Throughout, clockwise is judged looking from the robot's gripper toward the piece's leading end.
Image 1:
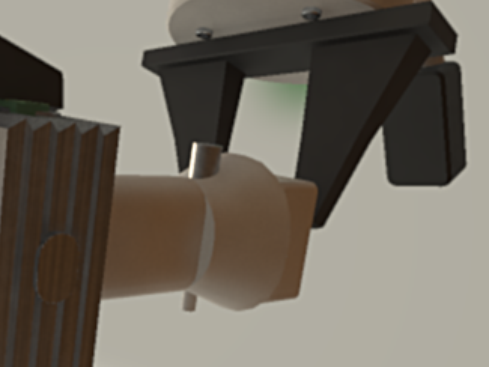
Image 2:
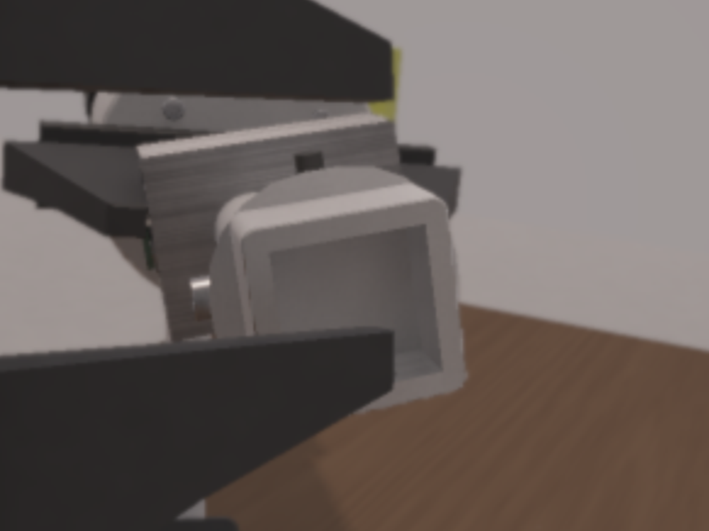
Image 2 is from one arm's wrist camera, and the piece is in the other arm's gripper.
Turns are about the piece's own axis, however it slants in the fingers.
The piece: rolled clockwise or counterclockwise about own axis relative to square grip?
Clockwise
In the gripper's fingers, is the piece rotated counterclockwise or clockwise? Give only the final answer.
Clockwise
